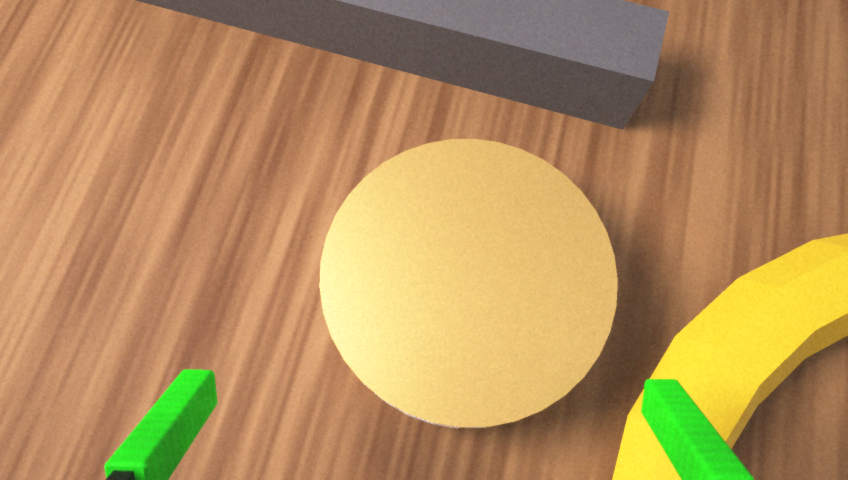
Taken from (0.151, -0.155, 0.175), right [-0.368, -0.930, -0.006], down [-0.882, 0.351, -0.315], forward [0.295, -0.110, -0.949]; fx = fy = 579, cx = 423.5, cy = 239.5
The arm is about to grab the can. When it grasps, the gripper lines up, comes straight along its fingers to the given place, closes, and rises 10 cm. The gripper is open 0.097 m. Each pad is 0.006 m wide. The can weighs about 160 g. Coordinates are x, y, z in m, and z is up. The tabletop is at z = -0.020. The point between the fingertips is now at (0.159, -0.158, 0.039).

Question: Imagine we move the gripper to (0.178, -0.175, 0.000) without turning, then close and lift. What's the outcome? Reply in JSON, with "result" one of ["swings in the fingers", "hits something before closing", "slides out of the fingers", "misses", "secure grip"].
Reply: {"result": "secure grip"}
